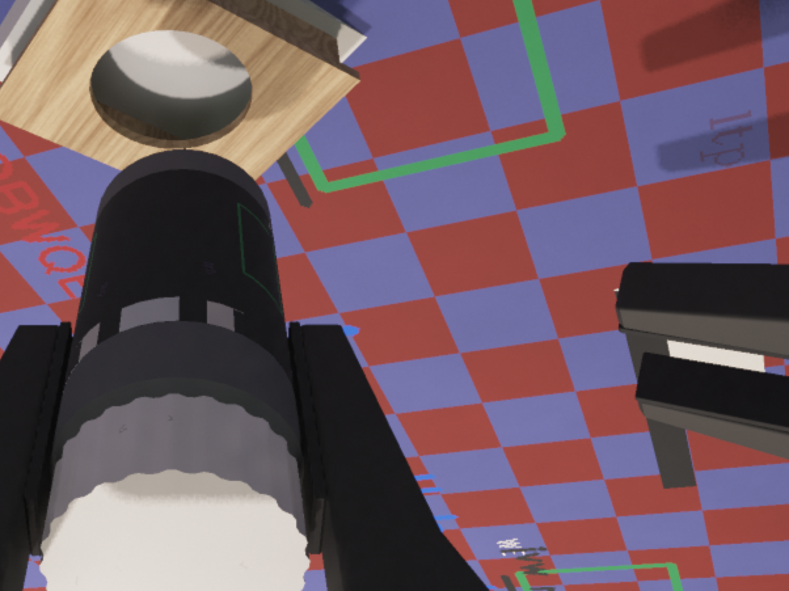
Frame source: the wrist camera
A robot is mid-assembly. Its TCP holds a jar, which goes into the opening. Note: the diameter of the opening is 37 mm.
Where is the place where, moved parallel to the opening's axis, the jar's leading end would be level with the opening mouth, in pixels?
(189, 104)

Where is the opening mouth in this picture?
(171, 93)

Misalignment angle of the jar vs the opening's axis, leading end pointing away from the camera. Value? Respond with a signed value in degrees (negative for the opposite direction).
19

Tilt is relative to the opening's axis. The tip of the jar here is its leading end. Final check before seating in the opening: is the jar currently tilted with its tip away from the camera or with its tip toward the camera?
It is tilted with its tip 19° away from the camera.

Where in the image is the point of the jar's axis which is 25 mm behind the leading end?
(181, 297)

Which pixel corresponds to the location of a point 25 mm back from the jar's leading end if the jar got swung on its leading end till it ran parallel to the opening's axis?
(178, 328)

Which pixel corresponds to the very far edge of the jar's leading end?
(180, 281)

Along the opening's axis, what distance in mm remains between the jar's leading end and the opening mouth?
33.6 mm

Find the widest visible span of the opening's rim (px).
163 px

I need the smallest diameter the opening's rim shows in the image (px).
117 px

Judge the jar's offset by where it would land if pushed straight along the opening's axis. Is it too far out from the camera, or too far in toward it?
Too far out from the camera, 3.0 mm.

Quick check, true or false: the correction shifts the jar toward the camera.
True

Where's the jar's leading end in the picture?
(183, 220)
